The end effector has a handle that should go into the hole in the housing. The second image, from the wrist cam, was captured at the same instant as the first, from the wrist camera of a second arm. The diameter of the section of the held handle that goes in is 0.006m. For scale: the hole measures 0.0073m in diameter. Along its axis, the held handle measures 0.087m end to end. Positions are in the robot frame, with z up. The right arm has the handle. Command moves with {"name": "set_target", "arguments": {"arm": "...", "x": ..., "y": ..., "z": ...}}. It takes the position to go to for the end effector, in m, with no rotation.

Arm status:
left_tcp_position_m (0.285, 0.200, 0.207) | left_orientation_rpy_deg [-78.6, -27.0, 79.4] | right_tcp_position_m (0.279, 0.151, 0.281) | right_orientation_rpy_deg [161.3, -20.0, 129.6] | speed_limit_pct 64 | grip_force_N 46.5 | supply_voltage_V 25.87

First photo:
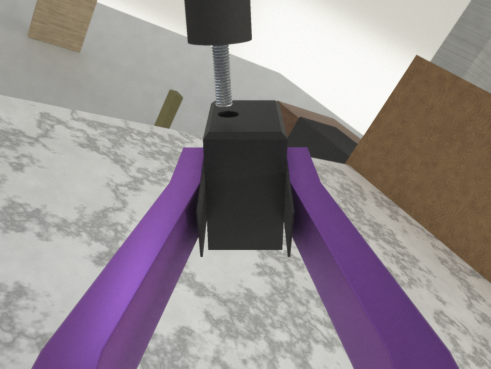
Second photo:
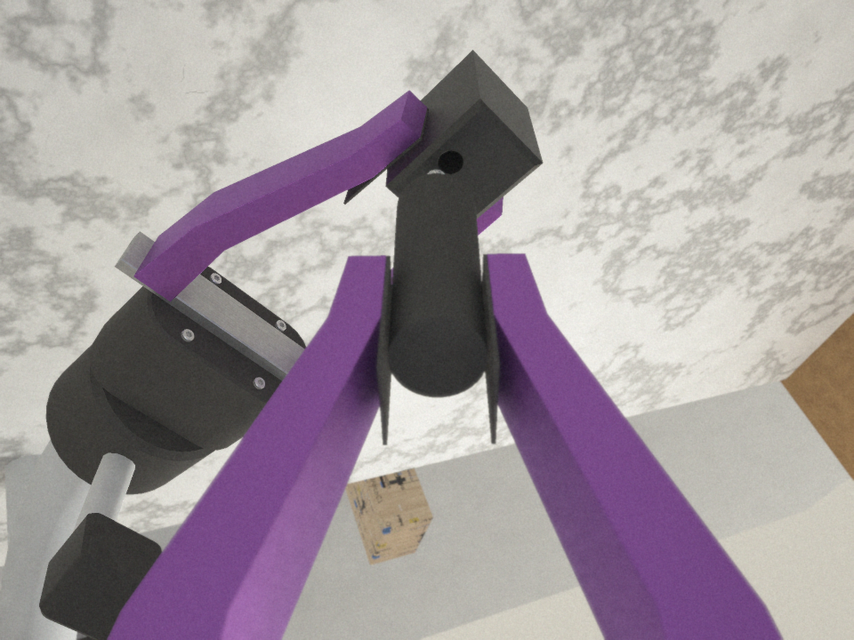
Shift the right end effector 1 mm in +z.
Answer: {"name": "set_target", "arguments": {"arm": "right", "x": 0.279, "y": 0.151, "z": 0.282}}
